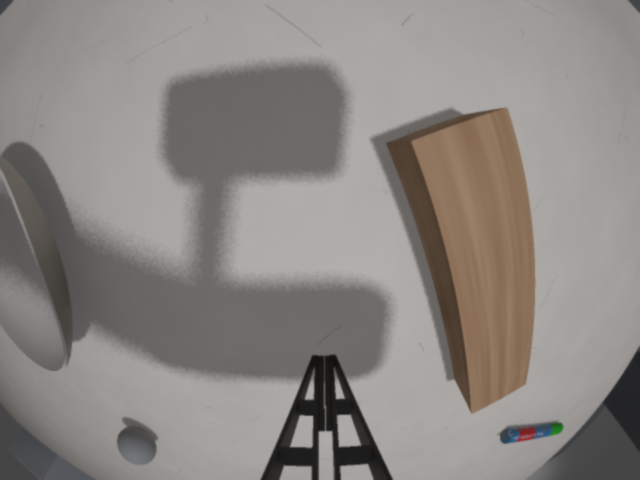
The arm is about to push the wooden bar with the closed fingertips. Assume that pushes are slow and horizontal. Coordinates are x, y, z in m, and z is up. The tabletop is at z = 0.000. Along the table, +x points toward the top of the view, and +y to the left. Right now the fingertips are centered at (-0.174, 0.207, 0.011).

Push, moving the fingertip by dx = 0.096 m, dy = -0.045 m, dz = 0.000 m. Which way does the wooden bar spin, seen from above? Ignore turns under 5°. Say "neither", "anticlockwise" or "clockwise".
clockwise

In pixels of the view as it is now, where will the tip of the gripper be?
(458, 123)

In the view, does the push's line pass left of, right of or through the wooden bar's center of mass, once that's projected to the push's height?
Left of it

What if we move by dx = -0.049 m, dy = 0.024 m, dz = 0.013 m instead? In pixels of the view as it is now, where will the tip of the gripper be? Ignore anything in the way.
(277, 434)

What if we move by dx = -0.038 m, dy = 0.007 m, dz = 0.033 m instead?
(307, 461)
